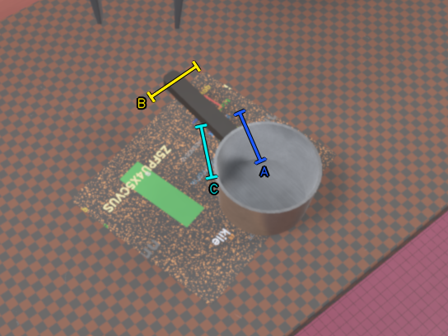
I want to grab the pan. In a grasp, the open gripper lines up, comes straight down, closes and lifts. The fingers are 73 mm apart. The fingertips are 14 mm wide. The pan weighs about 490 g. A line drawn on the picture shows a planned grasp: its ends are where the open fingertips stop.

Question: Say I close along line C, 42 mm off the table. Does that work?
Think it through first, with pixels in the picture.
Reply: Open fingertips: (200, 126) and (211, 177)
Way in: a finger hits the pan at (216, 165).
Answer: No
